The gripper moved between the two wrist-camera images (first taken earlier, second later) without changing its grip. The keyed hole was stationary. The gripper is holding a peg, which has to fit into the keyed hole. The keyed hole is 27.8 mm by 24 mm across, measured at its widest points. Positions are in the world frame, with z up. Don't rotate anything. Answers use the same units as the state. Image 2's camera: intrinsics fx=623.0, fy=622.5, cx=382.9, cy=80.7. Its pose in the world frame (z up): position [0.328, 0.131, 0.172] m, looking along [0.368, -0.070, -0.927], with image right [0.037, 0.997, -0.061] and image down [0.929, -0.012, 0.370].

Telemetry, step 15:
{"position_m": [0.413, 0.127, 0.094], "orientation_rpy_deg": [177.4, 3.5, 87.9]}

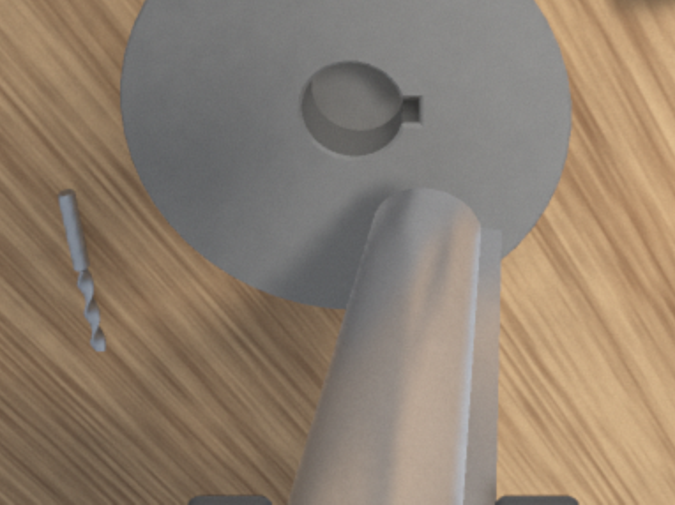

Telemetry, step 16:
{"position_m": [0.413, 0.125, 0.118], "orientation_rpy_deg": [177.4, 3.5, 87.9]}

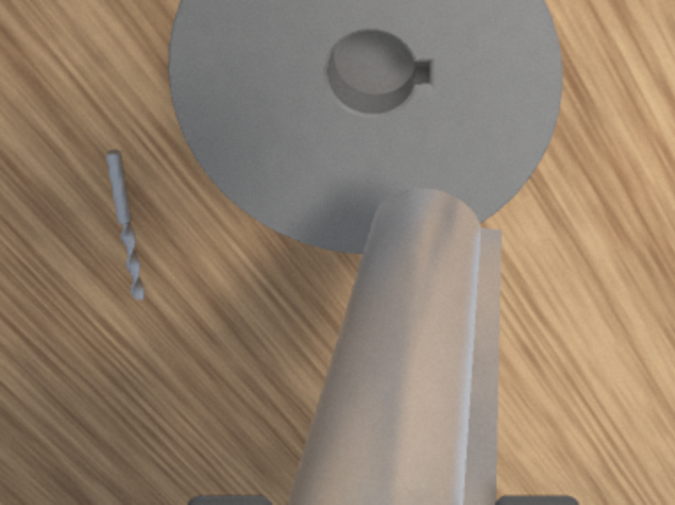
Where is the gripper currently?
[0.413, 0.125, 0.118]
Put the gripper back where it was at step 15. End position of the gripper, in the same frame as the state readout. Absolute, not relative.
[0.413, 0.127, 0.094]
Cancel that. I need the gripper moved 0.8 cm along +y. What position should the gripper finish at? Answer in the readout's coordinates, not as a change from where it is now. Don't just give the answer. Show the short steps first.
Now at [0.413, 0.125, 0.118]
Move by [0.000, 0.008, 0.000]
x: 0.413 + 0.000 = 0.413
y: 0.125 + 0.008 = 0.133
z: 0.118 + 0.000 = 0.118
Answer: [0.413, 0.133, 0.118]
